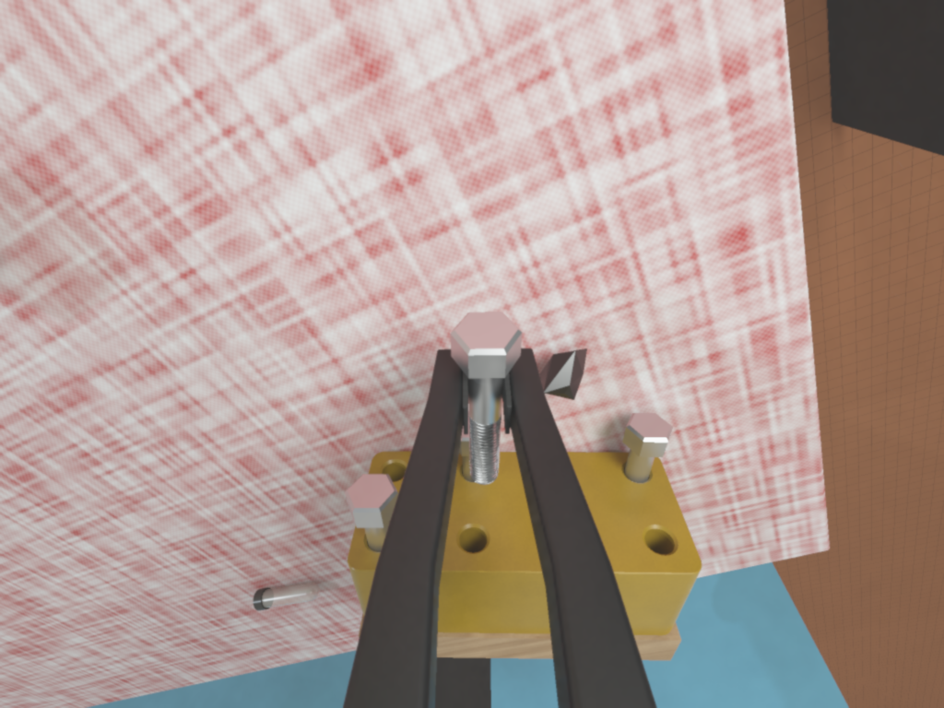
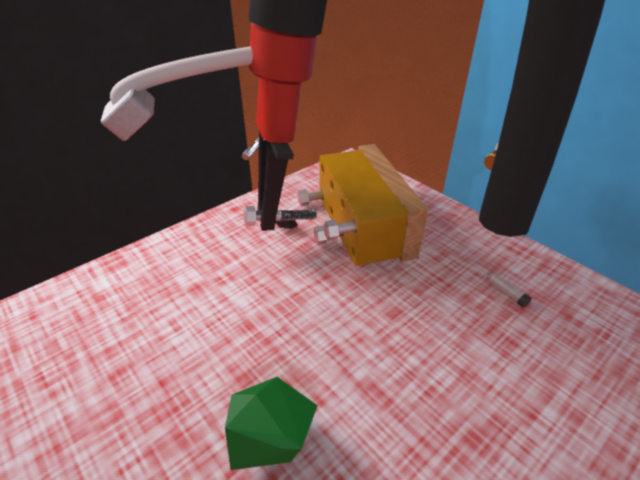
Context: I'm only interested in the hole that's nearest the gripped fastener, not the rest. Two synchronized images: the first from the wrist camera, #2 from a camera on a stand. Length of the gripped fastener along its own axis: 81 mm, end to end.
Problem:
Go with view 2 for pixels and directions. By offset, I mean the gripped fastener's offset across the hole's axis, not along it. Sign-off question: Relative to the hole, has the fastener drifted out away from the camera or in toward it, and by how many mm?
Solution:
Out away from the camera, 10 mm
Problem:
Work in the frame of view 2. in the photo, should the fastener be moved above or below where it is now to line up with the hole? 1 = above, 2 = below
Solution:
1
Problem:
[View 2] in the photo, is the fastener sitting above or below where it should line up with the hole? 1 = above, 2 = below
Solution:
2
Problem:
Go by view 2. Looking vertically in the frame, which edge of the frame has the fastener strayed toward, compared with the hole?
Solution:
The bottom edge
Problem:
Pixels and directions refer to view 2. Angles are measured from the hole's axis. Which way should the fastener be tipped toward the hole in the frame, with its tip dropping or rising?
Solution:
rising
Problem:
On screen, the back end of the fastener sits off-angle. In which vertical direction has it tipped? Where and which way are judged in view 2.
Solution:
Up
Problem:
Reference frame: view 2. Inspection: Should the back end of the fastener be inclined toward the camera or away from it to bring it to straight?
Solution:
The back end should be inclined 6° away from the camera.
